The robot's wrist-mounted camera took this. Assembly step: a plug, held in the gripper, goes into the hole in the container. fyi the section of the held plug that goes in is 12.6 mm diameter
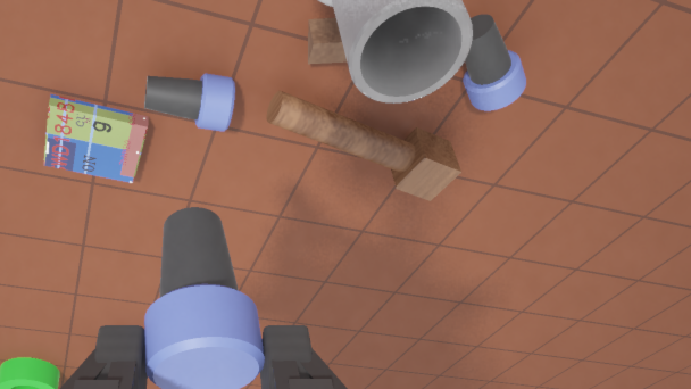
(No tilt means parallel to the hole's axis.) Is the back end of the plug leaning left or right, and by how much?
Right, 4°
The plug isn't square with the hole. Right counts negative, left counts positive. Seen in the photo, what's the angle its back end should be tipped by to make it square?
4°
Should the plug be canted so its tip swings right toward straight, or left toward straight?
Right
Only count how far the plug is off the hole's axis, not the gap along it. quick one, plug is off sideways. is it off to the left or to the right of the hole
to the left
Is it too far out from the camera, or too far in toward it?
Too far out from the camera, 26 mm.
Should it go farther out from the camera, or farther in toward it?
Farther in toward the camera, 26 mm.
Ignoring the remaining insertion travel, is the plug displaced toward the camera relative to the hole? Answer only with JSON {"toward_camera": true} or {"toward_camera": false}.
{"toward_camera": false}
